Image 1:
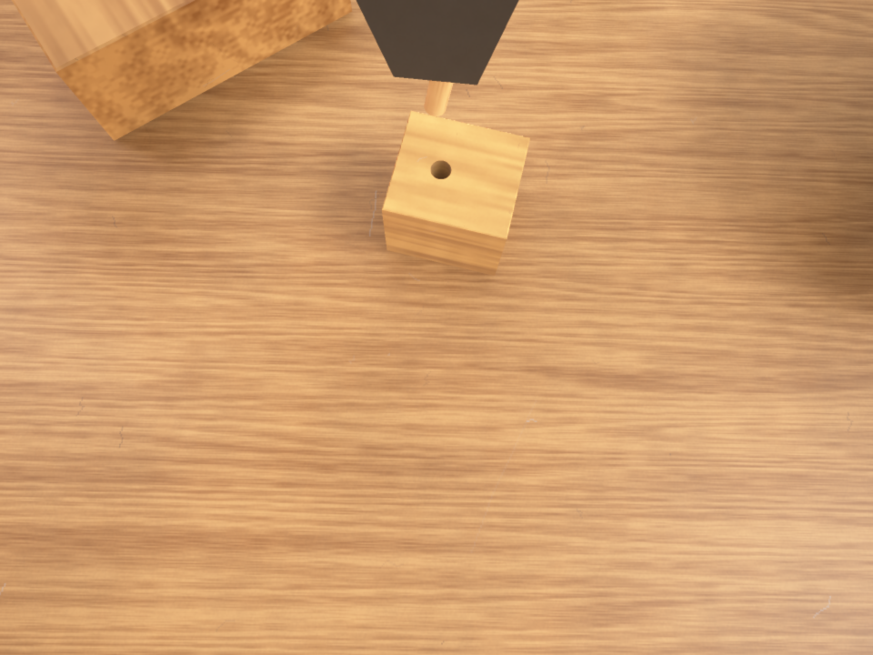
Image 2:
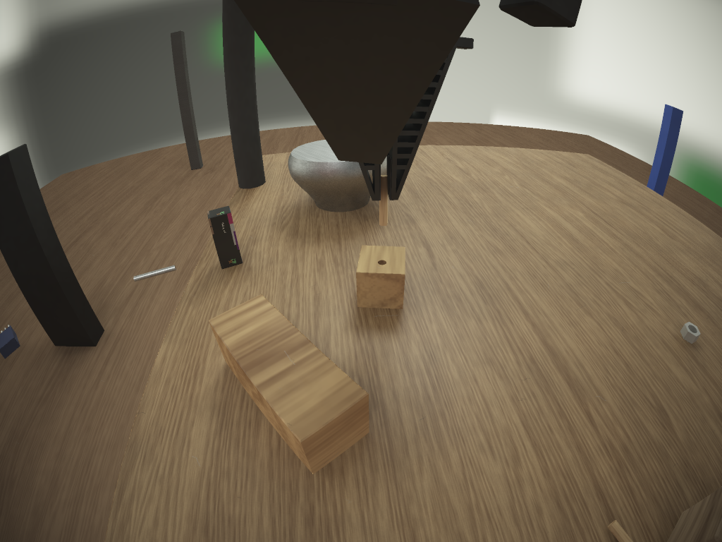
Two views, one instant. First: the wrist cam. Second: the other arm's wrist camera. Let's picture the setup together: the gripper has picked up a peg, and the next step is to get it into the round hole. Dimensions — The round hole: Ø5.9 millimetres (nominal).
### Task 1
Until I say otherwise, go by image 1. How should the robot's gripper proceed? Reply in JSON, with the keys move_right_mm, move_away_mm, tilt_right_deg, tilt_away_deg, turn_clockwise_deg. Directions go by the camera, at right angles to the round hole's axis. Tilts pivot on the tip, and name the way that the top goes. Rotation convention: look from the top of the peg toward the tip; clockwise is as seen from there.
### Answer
{"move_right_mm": 2.3, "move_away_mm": 0.2, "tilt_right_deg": -7, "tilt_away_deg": 0, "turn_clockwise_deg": 0}
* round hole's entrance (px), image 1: (440, 169)
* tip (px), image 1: (435, 106)
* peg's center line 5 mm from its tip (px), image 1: (438, 93)
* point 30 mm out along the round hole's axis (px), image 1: (444, 106)
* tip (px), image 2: (383, 224)
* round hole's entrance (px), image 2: (382, 262)
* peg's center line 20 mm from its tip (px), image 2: (383, 193)
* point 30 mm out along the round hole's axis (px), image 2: (382, 222)
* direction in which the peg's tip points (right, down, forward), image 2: [0.03, 0.88, 0.47]
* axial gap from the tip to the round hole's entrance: 29.9 mm
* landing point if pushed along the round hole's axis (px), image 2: (382, 264)
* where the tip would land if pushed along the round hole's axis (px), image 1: (432, 170)

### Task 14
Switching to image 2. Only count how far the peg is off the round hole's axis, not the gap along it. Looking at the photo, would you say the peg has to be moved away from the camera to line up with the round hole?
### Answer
Yes

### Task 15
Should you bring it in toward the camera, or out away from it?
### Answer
Out away from it

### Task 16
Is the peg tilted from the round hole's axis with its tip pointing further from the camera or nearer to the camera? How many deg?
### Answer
7° nearer

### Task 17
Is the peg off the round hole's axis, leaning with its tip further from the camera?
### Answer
no
